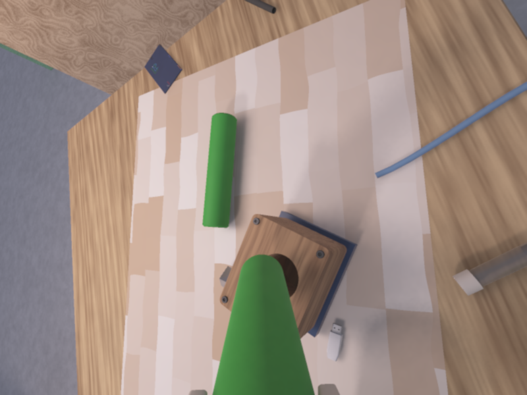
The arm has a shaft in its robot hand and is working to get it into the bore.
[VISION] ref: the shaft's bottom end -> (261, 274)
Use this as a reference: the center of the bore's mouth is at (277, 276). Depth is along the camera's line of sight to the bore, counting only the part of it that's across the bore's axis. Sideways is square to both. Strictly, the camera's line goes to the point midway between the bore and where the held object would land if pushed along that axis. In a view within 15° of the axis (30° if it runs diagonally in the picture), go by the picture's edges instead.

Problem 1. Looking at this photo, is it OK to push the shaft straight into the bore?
Not yet. Tilt the shaft's tail end 19.1 degrees toward the top of the picture and 25.3 degrees to the far side, pivoting on its tip. Move the shaft 4.3 mm toward the bottom of the picture and 2.1 mm to the near side. Then push it straight in.
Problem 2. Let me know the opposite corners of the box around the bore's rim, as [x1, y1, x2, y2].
[257, 253, 298, 300]
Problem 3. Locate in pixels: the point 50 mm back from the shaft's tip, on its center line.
(262, 308)
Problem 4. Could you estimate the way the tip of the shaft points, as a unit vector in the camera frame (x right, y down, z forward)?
[0.00, -0.05, 1.00]
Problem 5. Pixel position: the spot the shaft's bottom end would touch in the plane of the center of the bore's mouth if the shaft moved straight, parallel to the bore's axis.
(273, 271)
